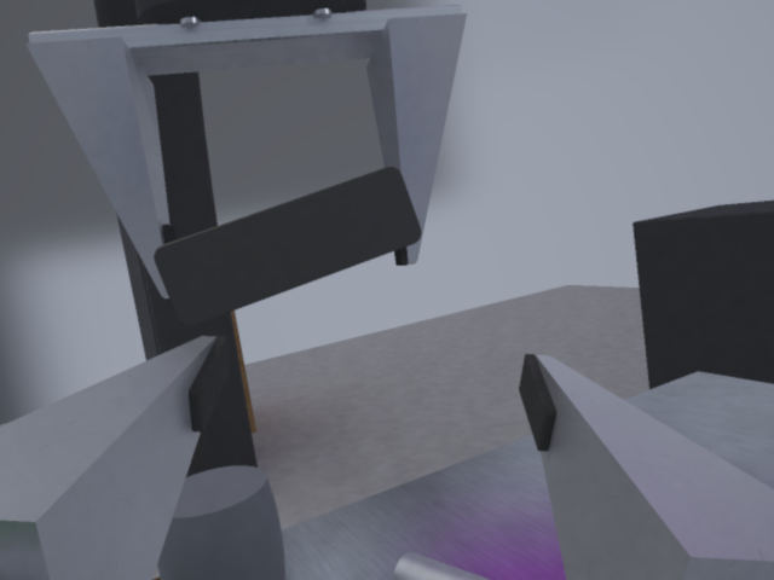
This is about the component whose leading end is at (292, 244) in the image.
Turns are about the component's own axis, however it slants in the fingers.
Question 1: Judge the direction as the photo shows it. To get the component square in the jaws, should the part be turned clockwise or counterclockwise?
Clockwise
